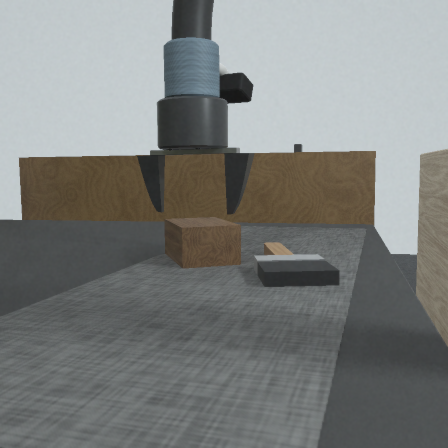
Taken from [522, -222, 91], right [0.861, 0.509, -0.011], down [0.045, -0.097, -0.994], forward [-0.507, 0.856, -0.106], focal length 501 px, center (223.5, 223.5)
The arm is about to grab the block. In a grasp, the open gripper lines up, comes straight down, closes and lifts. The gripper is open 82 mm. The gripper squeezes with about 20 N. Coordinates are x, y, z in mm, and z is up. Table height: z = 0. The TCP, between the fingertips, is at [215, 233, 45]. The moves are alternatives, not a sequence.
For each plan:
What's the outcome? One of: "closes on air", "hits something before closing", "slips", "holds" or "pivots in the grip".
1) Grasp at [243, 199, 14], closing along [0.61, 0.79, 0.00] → holds
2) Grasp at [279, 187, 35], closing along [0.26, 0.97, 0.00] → slips
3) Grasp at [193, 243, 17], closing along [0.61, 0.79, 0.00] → closes on air
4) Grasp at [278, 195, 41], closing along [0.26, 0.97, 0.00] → closes on air
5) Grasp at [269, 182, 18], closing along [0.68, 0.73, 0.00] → holds
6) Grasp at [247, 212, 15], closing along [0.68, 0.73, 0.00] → holds
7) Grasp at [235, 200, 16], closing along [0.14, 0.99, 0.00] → hits something before closing
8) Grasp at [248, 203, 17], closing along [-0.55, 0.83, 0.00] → hits something before closing
